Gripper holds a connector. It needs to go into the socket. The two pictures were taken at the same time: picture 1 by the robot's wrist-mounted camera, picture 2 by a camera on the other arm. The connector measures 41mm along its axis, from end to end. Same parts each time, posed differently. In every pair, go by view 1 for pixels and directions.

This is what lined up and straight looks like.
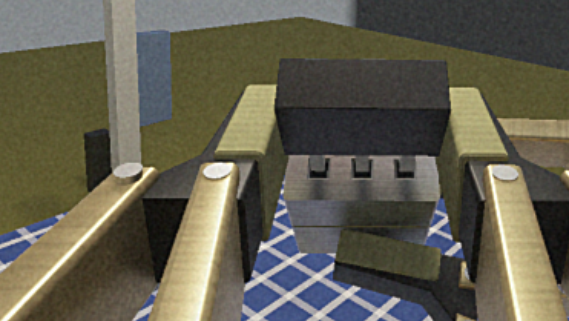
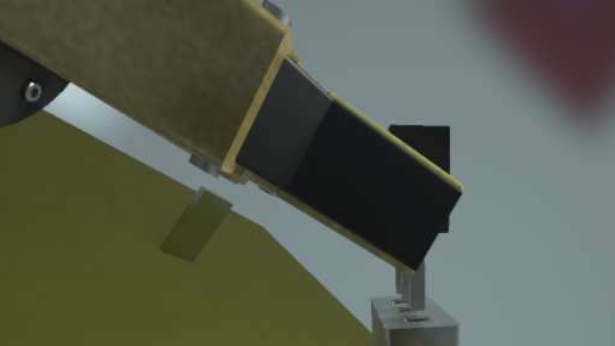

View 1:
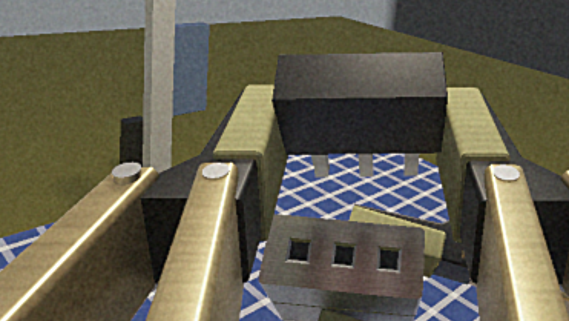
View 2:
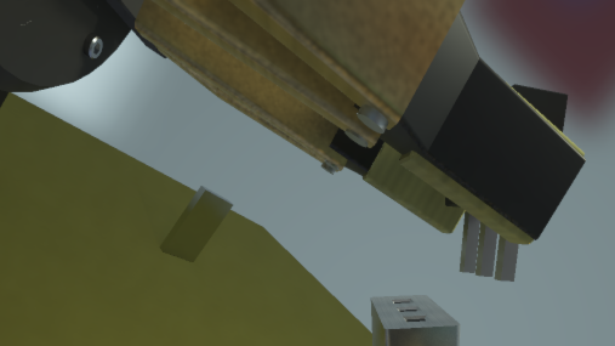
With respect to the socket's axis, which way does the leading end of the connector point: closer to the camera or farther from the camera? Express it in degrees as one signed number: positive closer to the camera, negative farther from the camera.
5

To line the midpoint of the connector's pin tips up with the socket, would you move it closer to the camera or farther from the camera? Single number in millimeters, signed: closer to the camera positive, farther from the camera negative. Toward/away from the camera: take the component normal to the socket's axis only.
19.3

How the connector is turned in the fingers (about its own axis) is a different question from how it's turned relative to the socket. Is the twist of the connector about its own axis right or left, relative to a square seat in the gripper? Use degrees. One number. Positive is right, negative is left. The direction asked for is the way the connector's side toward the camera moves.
0
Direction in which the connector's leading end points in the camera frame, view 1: [0.02, 0.67, 0.75]

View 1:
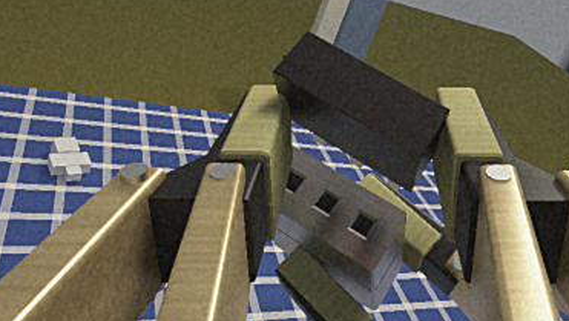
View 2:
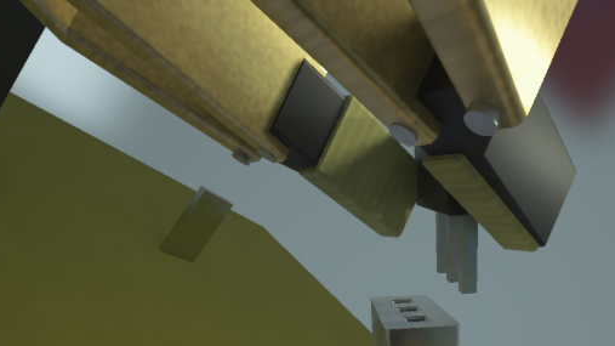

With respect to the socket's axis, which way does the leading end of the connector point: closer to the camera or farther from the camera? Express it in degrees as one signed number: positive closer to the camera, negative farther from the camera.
-5

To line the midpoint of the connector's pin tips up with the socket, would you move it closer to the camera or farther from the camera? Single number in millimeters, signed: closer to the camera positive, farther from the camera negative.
7.1

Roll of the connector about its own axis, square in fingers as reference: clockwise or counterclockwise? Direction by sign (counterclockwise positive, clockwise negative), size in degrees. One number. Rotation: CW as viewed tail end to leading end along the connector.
-32
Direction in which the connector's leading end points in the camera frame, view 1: [-0.04, 0.53, 0.85]

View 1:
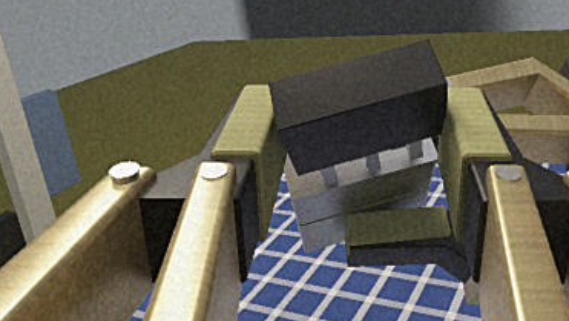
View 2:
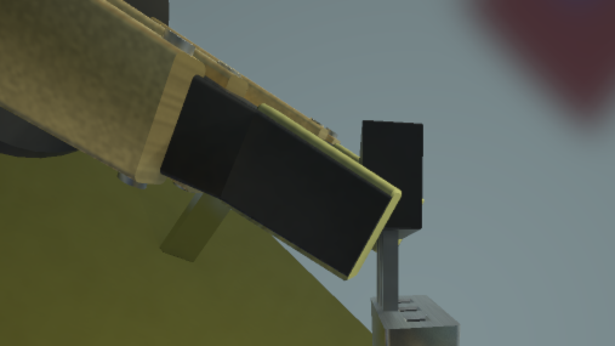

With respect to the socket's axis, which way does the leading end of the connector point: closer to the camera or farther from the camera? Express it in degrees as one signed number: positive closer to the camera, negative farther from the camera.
0

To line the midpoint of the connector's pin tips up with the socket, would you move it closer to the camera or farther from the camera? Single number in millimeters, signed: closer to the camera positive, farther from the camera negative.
-5.6

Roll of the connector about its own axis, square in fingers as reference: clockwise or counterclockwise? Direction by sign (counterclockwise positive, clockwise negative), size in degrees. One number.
15
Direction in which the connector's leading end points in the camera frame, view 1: [0.08, 0.60, 0.80]

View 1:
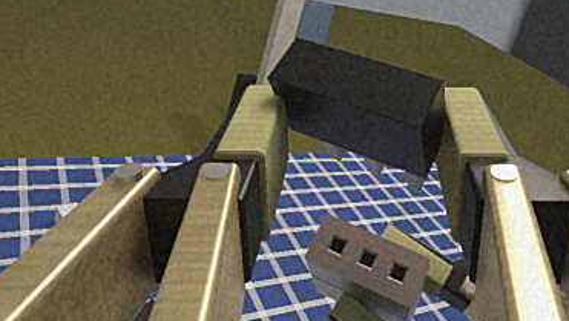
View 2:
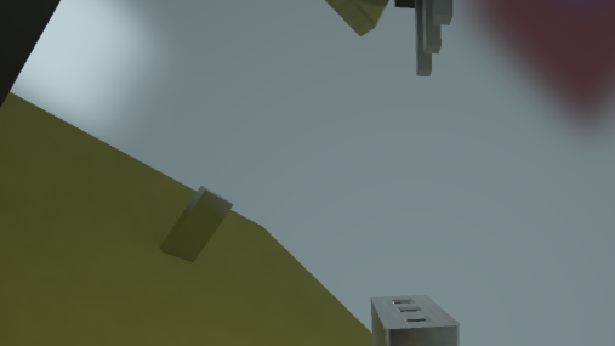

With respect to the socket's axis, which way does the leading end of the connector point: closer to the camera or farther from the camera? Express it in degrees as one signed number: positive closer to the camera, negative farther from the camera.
4

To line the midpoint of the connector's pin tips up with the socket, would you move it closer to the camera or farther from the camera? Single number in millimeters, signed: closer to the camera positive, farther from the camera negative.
5.6

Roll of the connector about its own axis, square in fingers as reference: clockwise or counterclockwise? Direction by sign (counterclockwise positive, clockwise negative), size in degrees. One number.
-26
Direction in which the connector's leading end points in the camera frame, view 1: [0.12, 0.64, 0.76]
